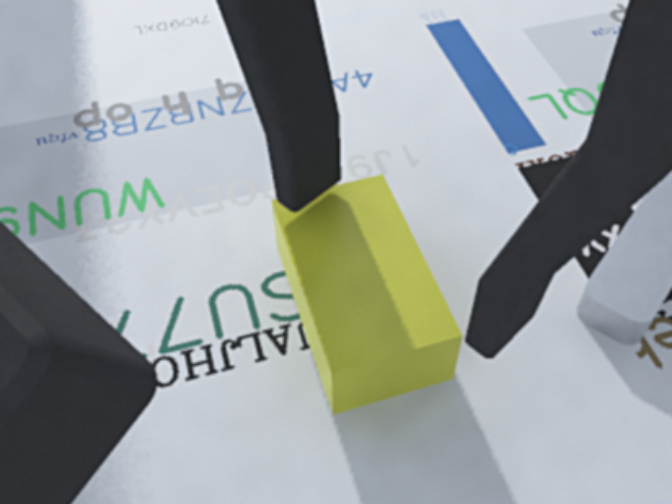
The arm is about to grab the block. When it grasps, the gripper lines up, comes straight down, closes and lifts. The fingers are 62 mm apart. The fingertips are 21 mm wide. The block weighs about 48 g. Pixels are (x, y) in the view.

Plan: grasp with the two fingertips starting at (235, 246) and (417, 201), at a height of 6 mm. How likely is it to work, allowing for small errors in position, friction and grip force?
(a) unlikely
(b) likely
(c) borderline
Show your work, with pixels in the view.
Way in: clear.
The fingers overlap it by 17 mm from their tips.
Width at the pads: 35 mm
Once gripped, the pads press on it head-on.
Weight: about 48 g
Center of mass: (359, 286), 28 mm horizontally from the middle of where it's gripped
The pads can hold that.
Answer: b
